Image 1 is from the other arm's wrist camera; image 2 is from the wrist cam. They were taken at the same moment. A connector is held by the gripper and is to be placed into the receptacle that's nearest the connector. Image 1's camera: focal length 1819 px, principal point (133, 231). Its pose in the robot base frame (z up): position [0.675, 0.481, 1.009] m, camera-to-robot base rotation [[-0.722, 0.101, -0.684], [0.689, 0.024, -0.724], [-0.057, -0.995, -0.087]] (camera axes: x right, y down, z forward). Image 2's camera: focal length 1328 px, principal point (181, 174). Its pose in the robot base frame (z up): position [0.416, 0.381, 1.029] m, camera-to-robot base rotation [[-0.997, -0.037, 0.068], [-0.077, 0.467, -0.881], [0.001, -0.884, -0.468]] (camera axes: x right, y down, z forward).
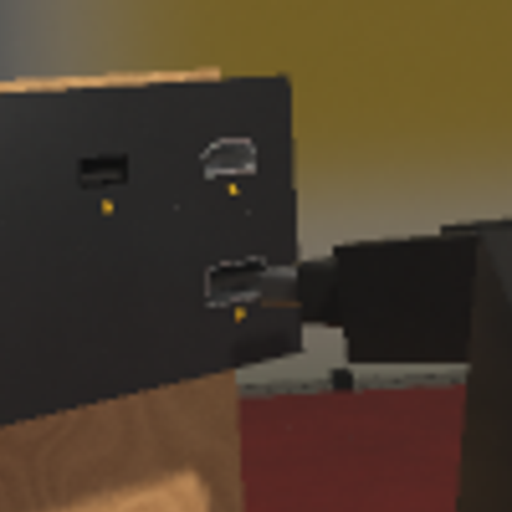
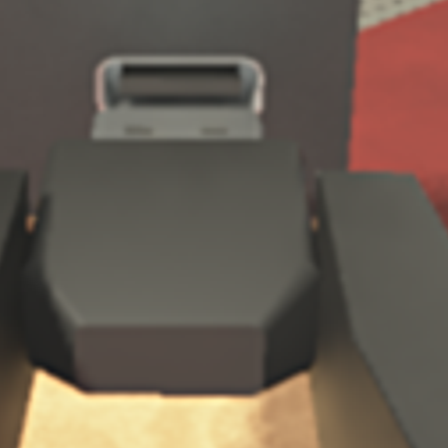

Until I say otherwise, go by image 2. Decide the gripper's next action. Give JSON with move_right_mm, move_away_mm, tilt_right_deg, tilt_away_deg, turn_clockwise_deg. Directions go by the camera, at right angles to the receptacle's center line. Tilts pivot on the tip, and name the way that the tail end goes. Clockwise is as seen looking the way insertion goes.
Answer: {"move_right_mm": 0.1, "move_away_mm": 0.2, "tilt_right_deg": 0, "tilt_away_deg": 0, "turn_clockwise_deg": 0}
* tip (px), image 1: (285, 283)
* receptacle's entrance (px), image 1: (236, 281)
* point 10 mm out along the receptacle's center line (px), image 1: (278, 283)
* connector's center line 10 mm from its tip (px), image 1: (329, 285)
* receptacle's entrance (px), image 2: (180, 89)
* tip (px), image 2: (177, 135)
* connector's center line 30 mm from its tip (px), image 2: (171, 294)
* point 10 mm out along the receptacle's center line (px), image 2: (178, 128)
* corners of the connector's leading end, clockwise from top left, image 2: (94, 107), (260, 108), (258, 162), (96, 161)
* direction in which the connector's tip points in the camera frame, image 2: [0.01, -0.47, 0.88]
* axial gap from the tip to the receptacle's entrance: 11.9 mm
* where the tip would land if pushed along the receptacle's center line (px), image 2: (179, 88)
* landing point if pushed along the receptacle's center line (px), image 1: (236, 280)
